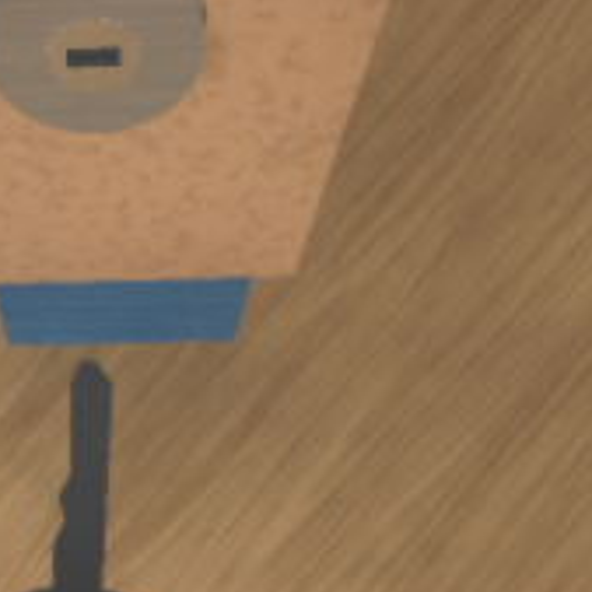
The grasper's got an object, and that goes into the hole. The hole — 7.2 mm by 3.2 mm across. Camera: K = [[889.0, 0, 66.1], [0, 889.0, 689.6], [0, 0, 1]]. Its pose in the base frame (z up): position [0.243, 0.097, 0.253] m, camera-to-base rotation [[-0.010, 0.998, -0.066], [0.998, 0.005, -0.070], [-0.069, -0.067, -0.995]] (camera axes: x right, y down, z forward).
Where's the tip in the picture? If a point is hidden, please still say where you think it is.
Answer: (88, 364)
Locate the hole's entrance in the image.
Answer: (93, 57)
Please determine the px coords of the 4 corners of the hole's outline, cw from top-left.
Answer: (65, 49), (120, 46), (120, 65), (67, 67)
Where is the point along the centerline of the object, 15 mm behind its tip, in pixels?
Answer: (82, 478)
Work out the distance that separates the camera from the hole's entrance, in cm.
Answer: 14.6 cm
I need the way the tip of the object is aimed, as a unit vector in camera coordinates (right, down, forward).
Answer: [0.05, -1.00, 0.04]
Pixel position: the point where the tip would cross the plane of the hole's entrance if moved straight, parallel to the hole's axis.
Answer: (91, 60)
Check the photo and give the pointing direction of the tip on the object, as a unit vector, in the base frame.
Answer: [-1.00, 0.04, 0.02]
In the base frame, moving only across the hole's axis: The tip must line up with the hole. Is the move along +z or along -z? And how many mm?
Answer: 0 mm
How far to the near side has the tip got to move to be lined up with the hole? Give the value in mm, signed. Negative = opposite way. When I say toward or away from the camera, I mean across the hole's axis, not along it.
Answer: 0
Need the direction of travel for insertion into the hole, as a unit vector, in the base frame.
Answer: [-1.00, 0.00, 0.00]
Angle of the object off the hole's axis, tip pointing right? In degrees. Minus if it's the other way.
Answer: +2
